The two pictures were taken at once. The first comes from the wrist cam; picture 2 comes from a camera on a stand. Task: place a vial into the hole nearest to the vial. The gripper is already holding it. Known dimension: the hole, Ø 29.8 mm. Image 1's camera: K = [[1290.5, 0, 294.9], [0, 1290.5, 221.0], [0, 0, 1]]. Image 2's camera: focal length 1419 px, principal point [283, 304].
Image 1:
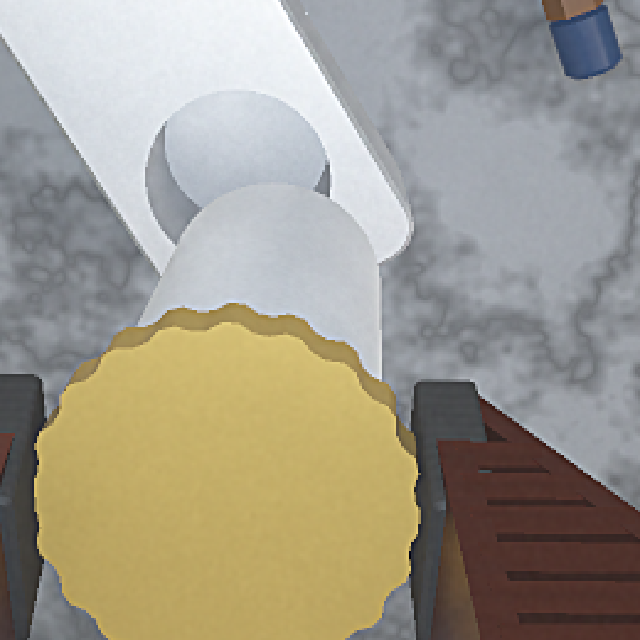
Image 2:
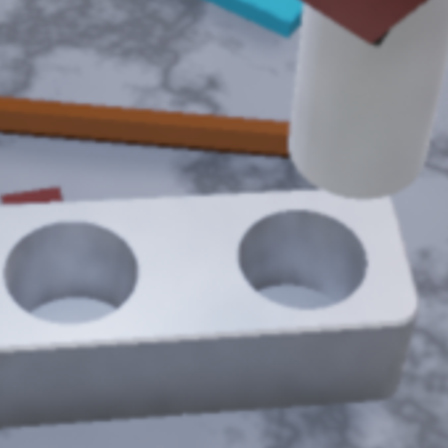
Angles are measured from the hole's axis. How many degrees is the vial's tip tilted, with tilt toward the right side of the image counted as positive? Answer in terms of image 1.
2.6°
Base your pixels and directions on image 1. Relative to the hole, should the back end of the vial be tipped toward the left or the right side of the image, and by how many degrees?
Toward the right side, 2.6 degrees
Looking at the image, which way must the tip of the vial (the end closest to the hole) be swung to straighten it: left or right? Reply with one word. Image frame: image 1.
left
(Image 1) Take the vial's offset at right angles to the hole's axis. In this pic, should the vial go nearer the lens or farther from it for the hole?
Nearer
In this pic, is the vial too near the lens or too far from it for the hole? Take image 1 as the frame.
Too far
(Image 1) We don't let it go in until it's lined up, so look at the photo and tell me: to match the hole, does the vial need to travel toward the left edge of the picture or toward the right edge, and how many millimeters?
Toward the left edge, 7.7 mm
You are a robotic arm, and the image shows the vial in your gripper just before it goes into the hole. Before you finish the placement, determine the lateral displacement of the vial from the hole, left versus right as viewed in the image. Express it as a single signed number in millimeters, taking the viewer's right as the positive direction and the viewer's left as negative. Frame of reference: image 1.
+7.7 mm
